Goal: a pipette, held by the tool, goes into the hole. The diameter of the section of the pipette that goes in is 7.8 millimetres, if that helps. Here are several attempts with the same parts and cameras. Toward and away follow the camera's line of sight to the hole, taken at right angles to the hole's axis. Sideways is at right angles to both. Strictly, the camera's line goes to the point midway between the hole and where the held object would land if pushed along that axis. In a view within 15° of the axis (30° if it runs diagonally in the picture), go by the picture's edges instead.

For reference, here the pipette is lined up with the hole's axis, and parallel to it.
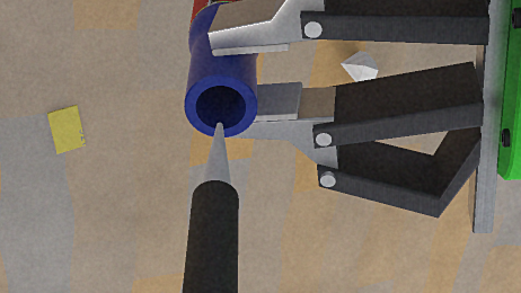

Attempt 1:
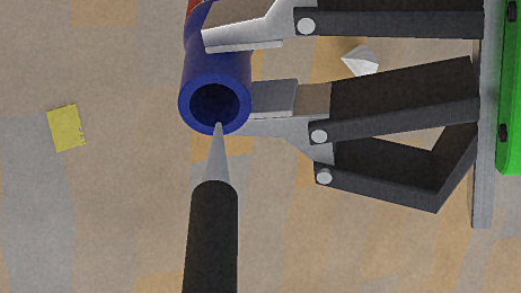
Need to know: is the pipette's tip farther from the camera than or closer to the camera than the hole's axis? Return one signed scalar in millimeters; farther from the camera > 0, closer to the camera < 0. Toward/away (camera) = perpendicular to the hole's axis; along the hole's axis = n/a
0.9

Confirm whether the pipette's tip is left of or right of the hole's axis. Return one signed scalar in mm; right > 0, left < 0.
1.4
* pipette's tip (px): (218, 124)
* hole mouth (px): (214, 105)

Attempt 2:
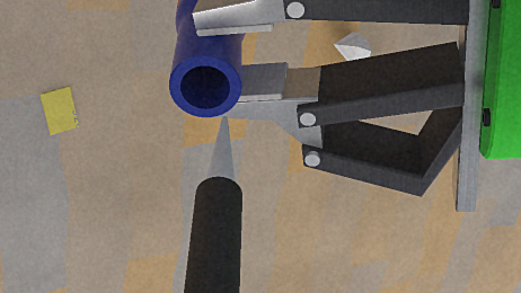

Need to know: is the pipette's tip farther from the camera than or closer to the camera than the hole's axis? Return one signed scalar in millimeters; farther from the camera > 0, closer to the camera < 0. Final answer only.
0.7

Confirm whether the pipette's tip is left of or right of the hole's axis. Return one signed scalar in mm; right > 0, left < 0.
5.8
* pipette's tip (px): (224, 118)
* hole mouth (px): (205, 87)

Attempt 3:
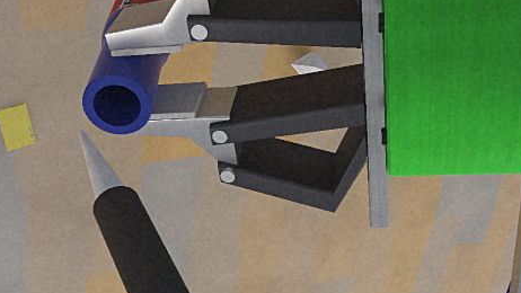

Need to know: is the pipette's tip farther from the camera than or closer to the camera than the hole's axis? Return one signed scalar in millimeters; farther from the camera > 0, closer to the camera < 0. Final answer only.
-3.3

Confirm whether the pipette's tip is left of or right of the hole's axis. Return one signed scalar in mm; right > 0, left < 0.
-6.5
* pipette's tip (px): (81, 132)
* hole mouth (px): (116, 106)

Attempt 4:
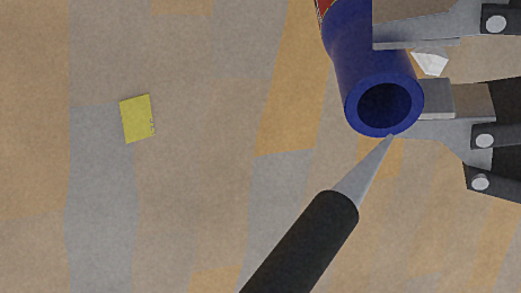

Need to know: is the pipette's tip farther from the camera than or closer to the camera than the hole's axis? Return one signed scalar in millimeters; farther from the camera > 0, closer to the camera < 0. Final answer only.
1.7

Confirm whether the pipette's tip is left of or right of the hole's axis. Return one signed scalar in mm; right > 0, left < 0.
-0.6
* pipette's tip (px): (391, 136)
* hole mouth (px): (384, 106)

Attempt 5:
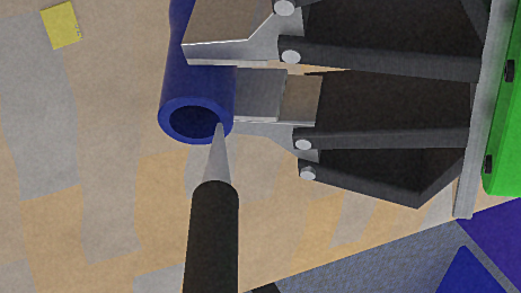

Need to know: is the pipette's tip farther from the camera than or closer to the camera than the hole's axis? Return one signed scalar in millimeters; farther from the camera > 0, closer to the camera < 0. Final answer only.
-0.8

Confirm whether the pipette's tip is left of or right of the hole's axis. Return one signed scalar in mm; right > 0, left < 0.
6.5
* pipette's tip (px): (219, 125)
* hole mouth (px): (195, 122)

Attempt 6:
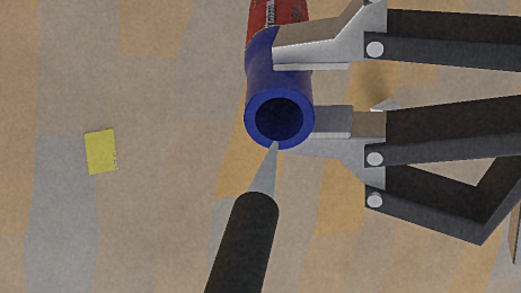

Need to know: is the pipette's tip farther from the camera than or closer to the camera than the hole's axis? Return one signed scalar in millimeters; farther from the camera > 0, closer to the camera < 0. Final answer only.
-0.1

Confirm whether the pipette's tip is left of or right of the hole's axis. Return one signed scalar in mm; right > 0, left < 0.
-1.0
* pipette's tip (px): (275, 143)
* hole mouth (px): (279, 119)

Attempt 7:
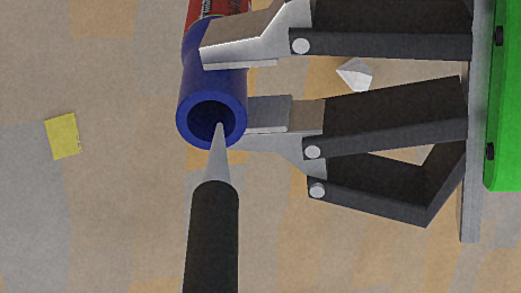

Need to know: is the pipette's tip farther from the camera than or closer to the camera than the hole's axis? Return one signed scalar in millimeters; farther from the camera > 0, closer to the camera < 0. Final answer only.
-5.1

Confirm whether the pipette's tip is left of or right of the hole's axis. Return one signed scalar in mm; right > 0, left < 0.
2.4
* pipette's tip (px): (219, 125)
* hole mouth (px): (211, 121)
